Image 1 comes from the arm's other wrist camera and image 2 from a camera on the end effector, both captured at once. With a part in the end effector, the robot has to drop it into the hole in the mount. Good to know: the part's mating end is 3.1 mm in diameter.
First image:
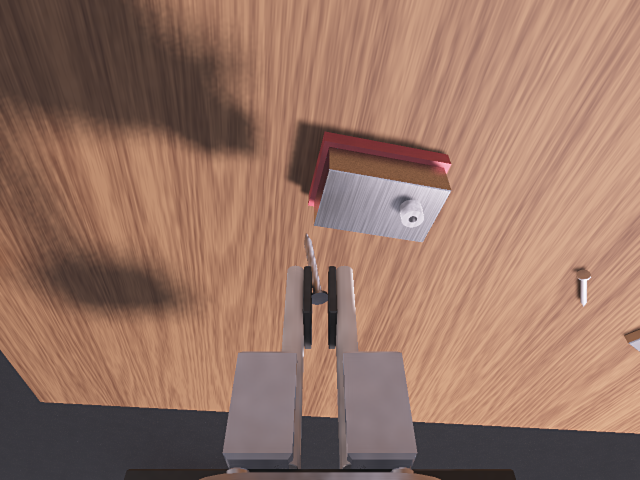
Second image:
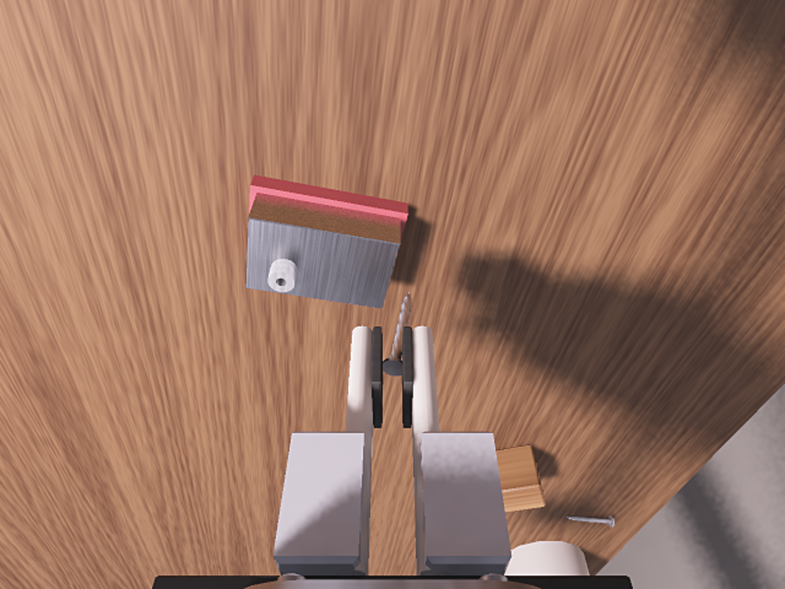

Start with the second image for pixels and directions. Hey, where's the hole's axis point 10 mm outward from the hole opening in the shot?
(276, 302)
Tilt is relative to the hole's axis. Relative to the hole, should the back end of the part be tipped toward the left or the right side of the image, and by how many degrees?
Toward the right side, 9 degrees
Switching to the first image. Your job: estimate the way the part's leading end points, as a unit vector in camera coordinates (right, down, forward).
[-0.16, -0.71, 0.69]
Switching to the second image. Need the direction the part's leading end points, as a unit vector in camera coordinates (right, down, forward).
[0.16, -0.66, 0.73]
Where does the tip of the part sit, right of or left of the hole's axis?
Right
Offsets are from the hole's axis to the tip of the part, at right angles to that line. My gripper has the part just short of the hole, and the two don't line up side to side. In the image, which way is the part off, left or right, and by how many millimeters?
Right, 42 mm
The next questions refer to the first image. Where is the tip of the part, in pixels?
(306, 233)
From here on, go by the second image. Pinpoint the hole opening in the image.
(281, 282)
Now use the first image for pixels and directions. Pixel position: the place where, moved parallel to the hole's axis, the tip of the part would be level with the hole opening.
(306, 221)
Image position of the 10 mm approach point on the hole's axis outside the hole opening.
(416, 237)
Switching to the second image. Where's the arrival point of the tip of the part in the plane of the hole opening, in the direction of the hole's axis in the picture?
(408, 279)
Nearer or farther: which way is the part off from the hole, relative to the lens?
Nearer
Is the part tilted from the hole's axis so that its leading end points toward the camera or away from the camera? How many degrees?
Toward, 1°
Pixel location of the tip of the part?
(409, 292)
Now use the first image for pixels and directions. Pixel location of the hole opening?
(412, 219)
